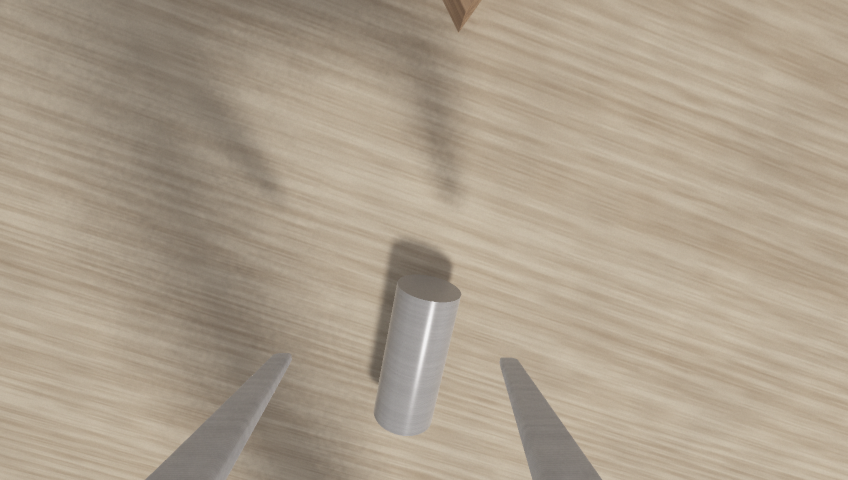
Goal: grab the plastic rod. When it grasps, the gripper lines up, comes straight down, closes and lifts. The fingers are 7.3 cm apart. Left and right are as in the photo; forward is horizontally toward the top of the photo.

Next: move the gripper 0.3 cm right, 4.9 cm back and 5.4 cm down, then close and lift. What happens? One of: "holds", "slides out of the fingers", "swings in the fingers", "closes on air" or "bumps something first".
holds

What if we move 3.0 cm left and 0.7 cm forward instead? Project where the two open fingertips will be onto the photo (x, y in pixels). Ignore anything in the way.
[203, 338] and [413, 342]

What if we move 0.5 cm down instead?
[296, 349] and [497, 353]

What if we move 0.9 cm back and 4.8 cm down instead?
[325, 318] and [480, 321]

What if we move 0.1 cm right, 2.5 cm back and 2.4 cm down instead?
[318, 377] and [490, 381]
